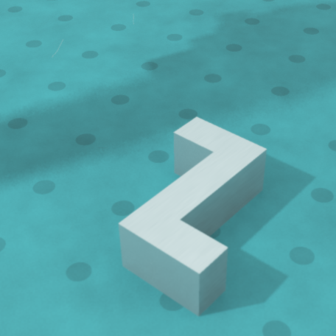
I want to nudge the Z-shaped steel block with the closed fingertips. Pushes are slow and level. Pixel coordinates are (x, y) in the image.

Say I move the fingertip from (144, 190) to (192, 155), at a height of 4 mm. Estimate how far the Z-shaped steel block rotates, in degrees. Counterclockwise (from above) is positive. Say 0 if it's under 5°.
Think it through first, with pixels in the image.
In the image, it goes mostly right.
The center of mass is at (197, 205). Projected to the push's height, it's at (197, 219).
The push's line passes above the center of mass.
Pushing right, above the center of mass, turns it clockwise.
Answer: -18
